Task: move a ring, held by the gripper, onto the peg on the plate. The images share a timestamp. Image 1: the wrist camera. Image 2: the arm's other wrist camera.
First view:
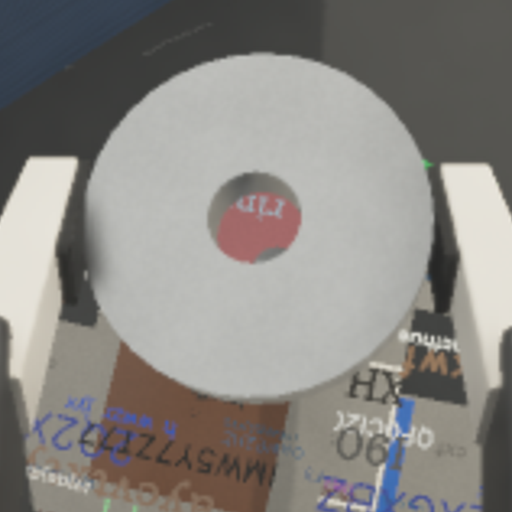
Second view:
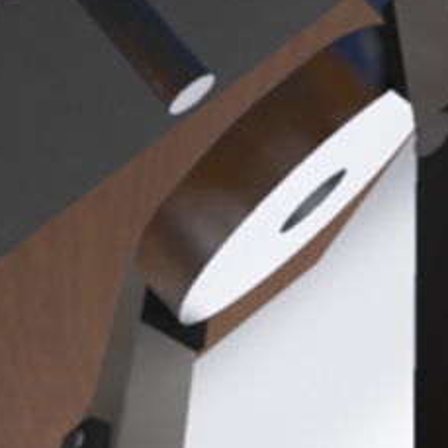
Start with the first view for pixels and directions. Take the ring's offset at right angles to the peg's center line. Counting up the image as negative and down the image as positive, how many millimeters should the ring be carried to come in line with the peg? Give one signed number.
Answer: +2.0 mm
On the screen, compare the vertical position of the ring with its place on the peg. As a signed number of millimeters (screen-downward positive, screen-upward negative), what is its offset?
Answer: -2.0 mm
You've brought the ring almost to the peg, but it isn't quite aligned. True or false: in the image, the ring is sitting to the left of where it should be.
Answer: True
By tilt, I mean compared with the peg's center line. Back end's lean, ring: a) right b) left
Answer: b
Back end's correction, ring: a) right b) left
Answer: a
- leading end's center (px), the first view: [261, 235]
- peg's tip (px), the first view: [276, 271]
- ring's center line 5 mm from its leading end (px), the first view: [257, 225]
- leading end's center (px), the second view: [267, 153]
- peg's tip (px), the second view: [192, 94]
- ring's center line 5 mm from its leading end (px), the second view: [294, 180]
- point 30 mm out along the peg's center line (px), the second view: [345, 273]
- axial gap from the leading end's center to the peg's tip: 12.1 mm
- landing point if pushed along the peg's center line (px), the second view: [207, 84]
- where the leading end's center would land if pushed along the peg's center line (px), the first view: [265, 257]
